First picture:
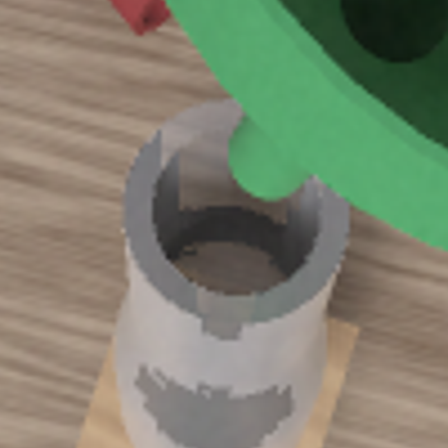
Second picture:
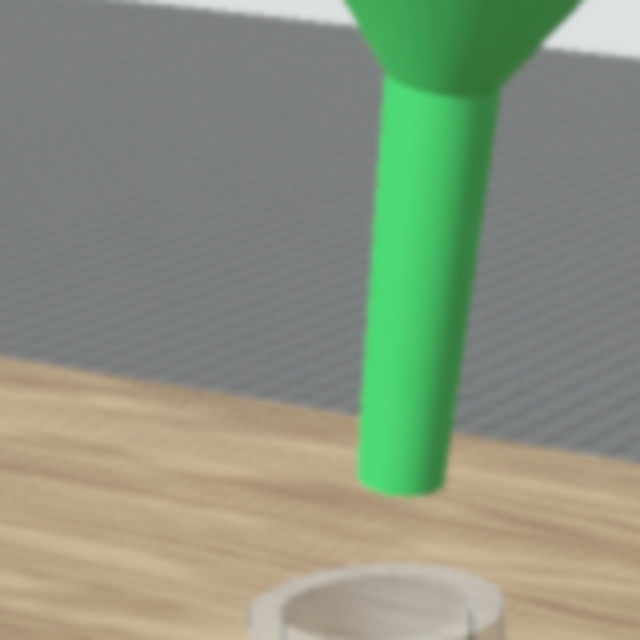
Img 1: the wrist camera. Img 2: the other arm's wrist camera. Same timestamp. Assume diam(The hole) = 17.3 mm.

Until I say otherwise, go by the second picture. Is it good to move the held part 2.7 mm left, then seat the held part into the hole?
No. Swing the held part's back end 8 degrees left and 8 degrees farther from the camera, pivoting on its leading end. Then make that move, and guide it straight in.
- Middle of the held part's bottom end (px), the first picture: (268, 156)
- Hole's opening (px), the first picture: (237, 211)
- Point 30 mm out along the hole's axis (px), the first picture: (250, 92)
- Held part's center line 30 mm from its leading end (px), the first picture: (360, 46)
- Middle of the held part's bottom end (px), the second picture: (401, 477)
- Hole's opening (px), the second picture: (377, 607)
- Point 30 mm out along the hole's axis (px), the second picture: (361, 296)
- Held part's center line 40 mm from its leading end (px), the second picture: (445, 65)
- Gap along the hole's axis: 12.6 mm
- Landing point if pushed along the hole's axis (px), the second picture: (407, 605)
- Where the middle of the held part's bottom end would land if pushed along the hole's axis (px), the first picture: (261, 201)

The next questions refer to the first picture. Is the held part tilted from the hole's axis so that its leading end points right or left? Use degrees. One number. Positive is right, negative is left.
-11

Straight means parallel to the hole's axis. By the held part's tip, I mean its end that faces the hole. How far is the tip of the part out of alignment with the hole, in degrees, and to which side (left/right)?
11 degrees, left
